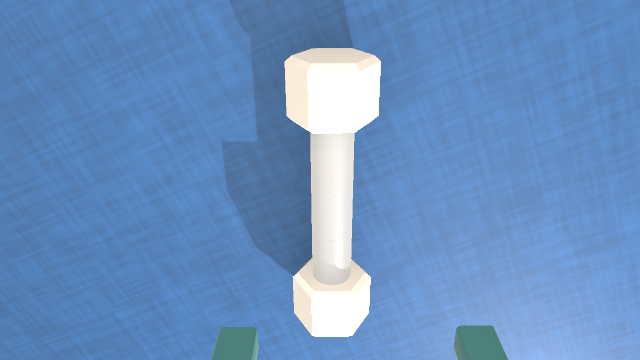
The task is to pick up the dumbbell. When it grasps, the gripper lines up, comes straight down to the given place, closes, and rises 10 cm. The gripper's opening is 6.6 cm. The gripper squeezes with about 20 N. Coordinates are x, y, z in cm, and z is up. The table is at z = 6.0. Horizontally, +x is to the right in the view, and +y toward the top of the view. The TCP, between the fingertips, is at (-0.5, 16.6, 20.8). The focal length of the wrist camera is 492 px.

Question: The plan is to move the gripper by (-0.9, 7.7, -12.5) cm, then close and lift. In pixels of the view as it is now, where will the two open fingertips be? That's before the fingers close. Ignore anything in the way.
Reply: (261, 37) and (395, 35)

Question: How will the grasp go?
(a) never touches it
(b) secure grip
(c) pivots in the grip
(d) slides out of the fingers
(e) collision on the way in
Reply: a
